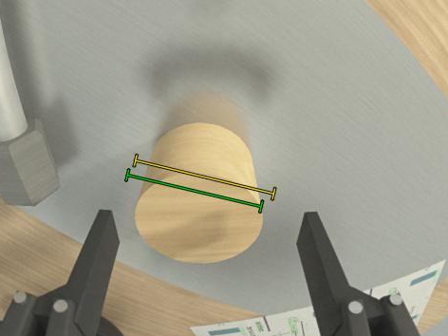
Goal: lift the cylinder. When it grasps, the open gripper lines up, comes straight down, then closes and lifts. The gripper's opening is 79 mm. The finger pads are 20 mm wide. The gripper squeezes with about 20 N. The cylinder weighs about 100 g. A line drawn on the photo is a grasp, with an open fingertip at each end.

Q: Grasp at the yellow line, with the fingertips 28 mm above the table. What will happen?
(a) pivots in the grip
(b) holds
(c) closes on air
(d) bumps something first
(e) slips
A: b
